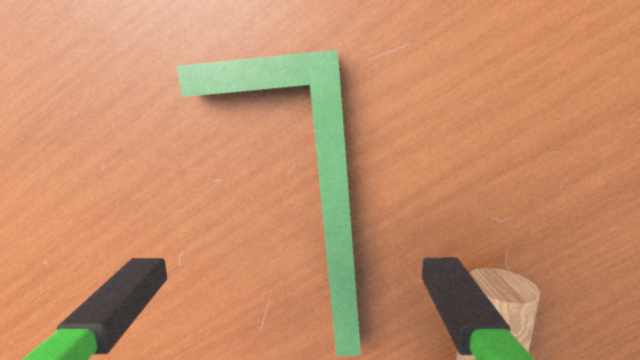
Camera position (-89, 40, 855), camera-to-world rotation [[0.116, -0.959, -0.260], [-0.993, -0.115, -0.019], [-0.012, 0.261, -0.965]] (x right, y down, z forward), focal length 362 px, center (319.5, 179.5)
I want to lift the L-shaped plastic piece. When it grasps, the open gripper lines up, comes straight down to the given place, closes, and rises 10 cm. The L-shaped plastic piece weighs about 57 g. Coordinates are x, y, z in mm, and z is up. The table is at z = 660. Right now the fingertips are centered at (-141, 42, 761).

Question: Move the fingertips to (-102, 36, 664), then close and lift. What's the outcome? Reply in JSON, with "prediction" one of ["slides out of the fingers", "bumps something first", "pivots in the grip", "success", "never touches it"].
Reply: {"prediction": "success"}

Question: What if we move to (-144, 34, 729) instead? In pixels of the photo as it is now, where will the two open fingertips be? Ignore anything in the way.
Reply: (224, 235) and (419, 235)

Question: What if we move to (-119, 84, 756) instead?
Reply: (27, 174) and (285, 173)

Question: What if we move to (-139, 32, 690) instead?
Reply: (250, 193) and (404, 193)

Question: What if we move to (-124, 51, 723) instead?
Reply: (185, 174) and (379, 173)

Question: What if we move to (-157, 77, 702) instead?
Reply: (146, 226) and (305, 226)

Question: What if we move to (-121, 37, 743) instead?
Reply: (206, 186) and (433, 185)

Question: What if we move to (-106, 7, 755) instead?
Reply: (303, 159) and (565, 158)
